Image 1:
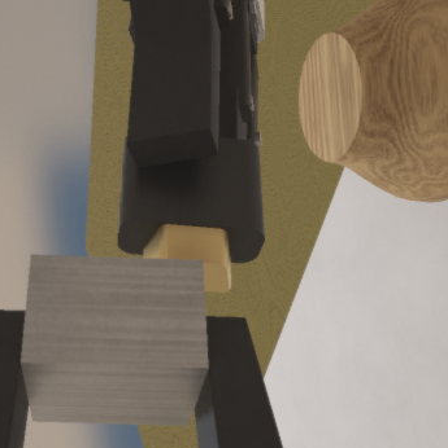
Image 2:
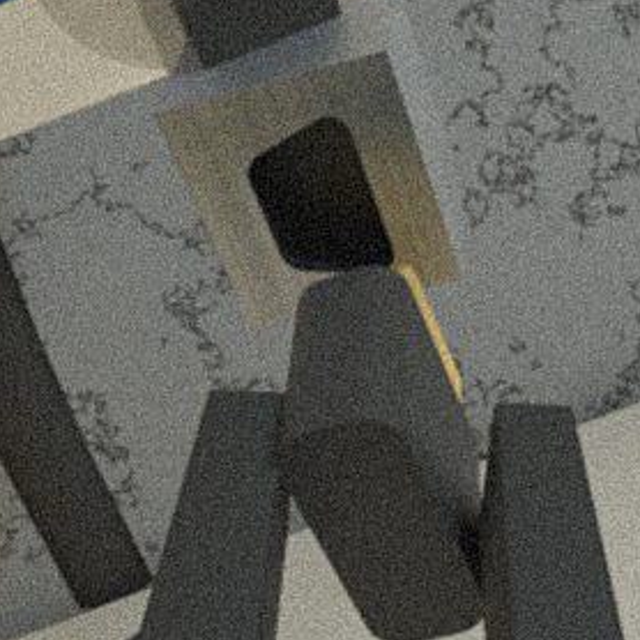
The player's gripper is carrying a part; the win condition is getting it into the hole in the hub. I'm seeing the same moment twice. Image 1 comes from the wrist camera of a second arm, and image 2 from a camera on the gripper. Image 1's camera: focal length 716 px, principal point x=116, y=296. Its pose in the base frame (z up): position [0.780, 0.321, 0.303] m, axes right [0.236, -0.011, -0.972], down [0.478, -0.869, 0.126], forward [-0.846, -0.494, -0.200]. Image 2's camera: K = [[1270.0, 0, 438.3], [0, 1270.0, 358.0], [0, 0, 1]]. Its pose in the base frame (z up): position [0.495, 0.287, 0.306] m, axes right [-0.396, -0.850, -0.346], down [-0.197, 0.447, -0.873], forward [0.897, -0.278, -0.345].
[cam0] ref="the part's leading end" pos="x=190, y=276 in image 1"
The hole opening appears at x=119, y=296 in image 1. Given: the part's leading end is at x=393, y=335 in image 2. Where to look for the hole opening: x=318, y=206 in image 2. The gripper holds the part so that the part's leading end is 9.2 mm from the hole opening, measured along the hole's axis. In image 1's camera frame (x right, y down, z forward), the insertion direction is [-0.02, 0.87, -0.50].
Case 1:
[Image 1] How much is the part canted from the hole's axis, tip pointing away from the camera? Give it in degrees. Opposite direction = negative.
-1

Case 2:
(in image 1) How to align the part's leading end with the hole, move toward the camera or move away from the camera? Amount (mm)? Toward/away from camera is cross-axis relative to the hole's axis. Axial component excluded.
Toward, 6.9 mm

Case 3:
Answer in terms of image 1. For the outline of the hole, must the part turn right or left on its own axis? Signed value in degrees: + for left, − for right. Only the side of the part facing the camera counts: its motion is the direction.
3

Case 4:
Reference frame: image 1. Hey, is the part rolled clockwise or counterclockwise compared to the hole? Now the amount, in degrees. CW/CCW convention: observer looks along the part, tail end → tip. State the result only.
Counterclockwise, 3 deg

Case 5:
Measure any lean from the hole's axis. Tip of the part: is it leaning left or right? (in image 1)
Left.

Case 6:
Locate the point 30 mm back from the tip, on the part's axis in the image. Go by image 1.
x=190, y=174

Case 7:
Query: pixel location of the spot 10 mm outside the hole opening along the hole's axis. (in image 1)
x=120, y=257

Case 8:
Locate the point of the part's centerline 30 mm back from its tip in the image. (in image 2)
x=387, y=497

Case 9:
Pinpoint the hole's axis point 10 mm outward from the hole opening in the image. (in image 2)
x=310, y=246

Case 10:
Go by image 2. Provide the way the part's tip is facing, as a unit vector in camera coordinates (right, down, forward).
[-0.01, -0.61, 0.79]

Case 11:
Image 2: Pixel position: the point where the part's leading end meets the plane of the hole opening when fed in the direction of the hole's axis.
x=396, y=296

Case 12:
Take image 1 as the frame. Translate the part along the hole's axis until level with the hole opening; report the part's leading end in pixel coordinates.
x=191, y=311
